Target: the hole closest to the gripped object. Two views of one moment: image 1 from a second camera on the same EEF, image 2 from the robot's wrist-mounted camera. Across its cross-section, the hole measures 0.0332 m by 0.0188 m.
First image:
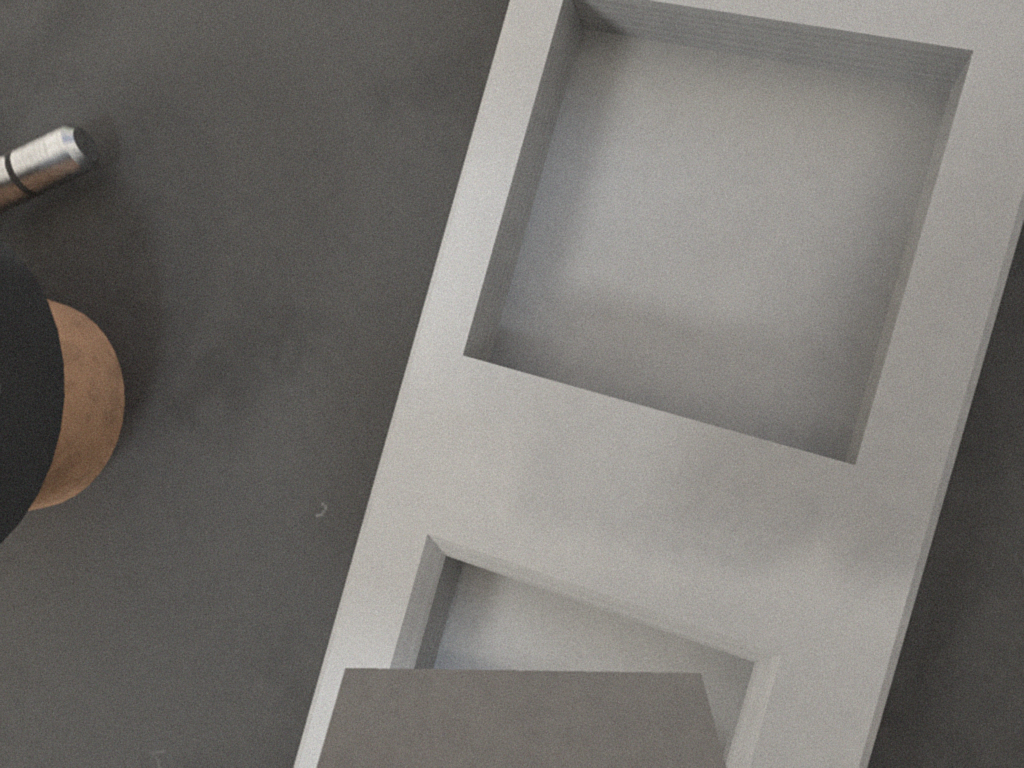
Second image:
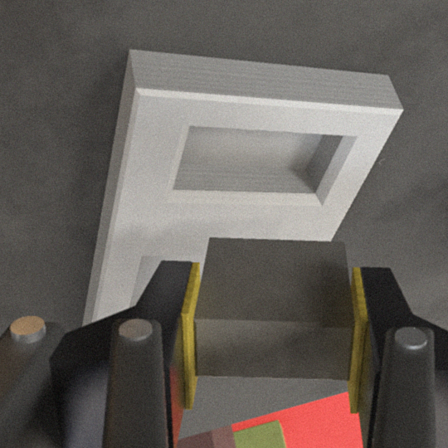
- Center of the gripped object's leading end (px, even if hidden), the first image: (522, 728)
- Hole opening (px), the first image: (564, 699)
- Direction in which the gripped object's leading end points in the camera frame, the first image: [0.02, -0.36, 0.93]
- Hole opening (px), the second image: (259, 169)
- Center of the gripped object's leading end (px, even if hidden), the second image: (276, 264)
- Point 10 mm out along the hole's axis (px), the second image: (269, 206)
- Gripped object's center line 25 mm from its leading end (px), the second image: (273, 339)
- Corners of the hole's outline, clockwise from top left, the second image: (191, 133), (346, 142), (317, 200), (173, 196)
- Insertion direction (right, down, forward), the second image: [-0.23, -0.80, 0.56]
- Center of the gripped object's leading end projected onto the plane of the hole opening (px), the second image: (254, 182)
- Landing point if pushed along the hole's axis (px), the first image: (574, 661)
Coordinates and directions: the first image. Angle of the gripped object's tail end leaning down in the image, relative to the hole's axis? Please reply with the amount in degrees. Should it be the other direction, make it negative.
25
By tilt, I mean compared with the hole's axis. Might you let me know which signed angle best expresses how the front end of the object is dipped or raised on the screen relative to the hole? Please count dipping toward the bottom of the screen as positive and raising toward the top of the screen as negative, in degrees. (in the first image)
-25°
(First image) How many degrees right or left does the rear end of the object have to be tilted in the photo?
12° left.
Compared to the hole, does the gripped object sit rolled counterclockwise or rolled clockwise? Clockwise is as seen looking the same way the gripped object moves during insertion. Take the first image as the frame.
Counterclockwise
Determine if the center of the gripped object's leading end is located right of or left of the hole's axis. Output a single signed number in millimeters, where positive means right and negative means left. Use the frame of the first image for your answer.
1
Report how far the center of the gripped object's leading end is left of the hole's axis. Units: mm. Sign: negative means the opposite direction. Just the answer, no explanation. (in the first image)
-1
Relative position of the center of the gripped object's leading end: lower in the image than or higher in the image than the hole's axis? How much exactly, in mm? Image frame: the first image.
Higher, 4 mm
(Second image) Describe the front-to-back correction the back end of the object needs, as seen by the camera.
Leaning away from the camera
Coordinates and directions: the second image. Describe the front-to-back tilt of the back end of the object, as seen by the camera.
Leaning toward the camera
